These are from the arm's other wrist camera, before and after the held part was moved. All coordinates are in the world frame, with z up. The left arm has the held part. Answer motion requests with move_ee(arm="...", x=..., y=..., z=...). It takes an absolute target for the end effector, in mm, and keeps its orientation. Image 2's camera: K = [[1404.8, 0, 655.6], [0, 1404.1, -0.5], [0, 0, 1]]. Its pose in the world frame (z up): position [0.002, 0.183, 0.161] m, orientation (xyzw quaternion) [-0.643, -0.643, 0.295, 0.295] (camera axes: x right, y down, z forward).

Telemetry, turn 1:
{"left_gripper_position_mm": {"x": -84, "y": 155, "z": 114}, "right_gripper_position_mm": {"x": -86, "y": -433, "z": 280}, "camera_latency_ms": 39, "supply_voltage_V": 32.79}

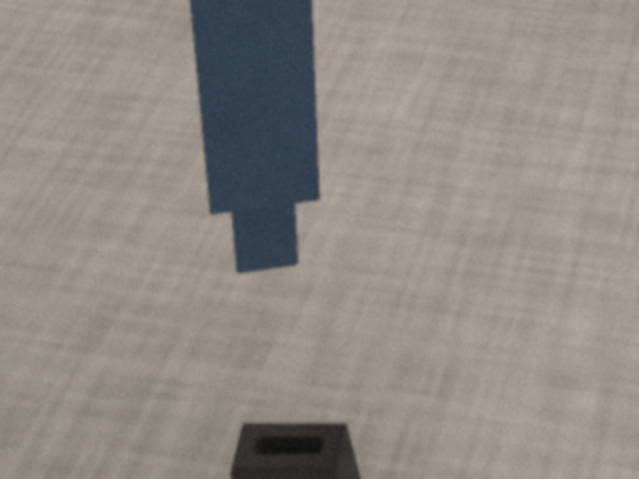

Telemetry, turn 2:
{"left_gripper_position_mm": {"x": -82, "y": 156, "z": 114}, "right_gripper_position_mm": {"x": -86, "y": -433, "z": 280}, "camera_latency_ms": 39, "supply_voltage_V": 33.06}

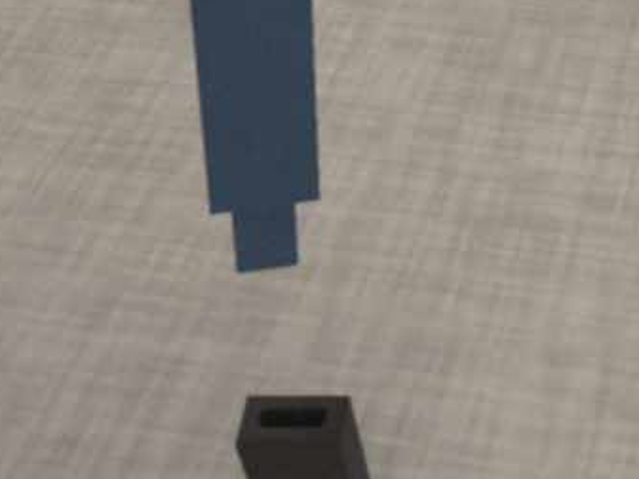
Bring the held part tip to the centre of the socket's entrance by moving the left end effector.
move_ee(arm="left", x=-76, y=157, z=101)
